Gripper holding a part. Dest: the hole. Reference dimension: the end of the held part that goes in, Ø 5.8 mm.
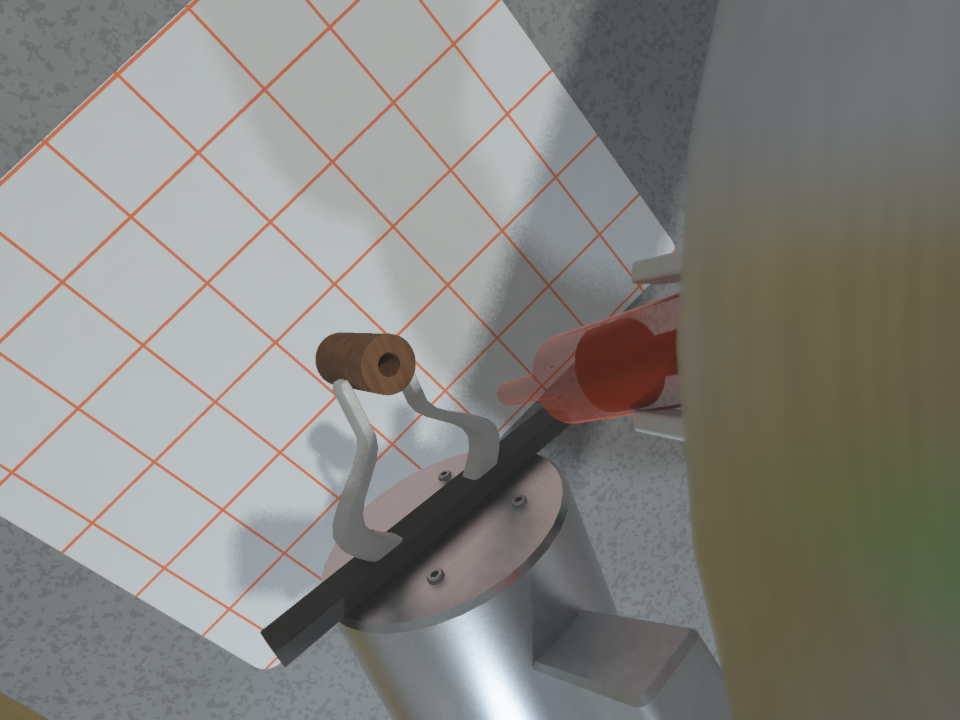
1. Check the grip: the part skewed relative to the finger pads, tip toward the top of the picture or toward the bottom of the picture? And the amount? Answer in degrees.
down, 12°

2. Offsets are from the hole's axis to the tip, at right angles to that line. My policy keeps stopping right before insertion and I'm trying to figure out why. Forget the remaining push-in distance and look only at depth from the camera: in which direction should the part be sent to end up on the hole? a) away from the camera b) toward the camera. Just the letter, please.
b

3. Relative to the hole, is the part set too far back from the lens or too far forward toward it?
Too far back from the lens, 2 mm.

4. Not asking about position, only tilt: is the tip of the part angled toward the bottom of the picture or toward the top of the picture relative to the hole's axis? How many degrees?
down, 13°

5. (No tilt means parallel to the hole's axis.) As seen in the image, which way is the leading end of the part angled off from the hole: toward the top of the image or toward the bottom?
bottom

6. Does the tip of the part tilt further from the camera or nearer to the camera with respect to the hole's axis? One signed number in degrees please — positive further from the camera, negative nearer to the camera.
6

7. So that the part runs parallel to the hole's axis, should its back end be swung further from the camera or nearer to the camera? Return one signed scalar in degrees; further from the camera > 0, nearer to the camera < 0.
6

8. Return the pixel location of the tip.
[506, 394]

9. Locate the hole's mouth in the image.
[389, 364]

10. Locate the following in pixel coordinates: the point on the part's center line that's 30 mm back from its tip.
[614, 367]

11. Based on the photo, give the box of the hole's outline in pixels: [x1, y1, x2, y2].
[378, 352, 400, 376]

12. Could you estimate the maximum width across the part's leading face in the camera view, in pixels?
23 px

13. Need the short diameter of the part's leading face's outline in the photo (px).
18 px

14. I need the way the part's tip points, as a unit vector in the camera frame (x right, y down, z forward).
[-0.55, 0.19, 0.81]

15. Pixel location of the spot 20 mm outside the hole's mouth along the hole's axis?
[430, 369]

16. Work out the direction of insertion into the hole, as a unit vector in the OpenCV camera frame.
[-0.61, -0.05, 0.79]

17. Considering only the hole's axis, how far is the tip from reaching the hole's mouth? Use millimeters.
47 mm

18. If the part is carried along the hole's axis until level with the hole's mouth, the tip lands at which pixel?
[394, 377]
